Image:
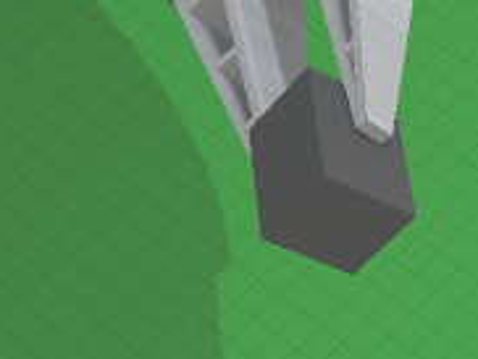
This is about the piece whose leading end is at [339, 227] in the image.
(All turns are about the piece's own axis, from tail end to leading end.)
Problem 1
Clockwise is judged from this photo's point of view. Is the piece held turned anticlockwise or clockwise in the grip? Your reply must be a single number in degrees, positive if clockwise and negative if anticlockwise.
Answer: -8
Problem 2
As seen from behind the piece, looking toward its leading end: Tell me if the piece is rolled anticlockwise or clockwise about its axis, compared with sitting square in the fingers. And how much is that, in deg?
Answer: Clockwise, 8°
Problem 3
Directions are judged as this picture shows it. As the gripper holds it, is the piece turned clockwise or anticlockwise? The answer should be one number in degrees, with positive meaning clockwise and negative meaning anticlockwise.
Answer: -8
